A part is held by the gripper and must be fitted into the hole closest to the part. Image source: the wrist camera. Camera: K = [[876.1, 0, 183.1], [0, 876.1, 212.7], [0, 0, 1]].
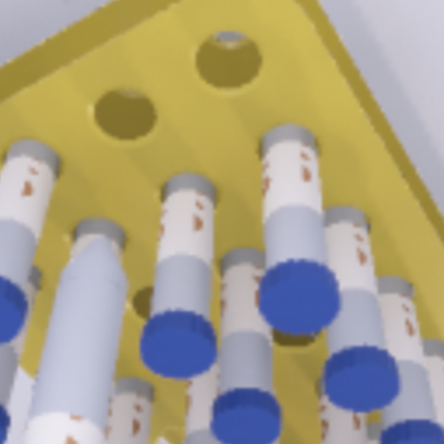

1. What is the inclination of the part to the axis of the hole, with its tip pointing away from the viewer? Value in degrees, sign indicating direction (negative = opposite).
-2
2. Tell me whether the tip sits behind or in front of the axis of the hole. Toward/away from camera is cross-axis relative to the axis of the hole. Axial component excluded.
Behind
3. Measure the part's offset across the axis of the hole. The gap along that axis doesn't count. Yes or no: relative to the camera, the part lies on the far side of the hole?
Yes
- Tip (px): (101, 241)
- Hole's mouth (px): (124, 117)
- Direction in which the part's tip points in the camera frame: [0.06, -0.65, 0.75]
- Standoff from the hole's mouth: 48.4 mm
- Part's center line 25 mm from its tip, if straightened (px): (86, 321)
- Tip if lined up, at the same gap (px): (102, 235)
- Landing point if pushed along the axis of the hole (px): (123, 122)
